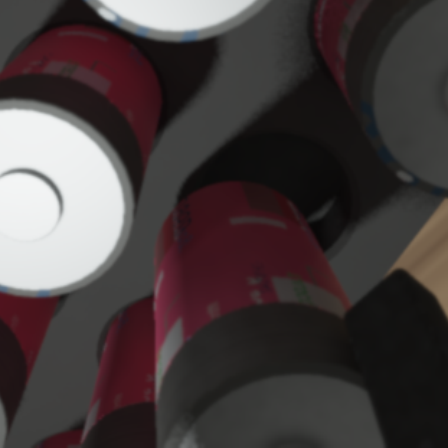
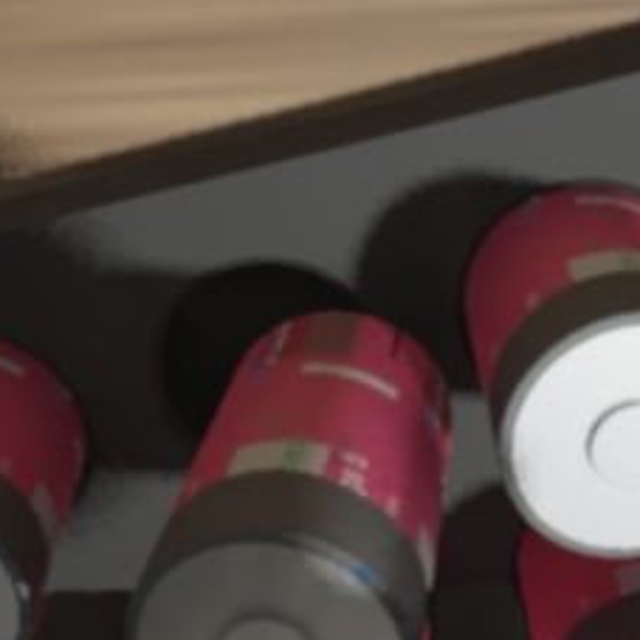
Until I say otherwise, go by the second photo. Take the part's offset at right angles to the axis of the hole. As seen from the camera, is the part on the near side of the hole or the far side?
far
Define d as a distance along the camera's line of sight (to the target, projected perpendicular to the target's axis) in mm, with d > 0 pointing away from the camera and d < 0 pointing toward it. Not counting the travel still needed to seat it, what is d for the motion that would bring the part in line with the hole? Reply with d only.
-1.9
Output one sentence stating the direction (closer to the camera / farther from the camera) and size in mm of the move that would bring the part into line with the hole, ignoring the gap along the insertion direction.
Move it 1.9 mm closer to the camera.
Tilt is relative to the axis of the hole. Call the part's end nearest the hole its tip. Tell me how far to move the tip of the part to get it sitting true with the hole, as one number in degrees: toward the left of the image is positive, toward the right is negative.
7.9°
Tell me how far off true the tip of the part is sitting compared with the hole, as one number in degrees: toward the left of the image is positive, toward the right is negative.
-7.9°
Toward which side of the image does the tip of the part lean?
Right
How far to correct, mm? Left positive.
10.8 mm
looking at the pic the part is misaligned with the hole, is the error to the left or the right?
to the right
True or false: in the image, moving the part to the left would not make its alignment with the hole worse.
True
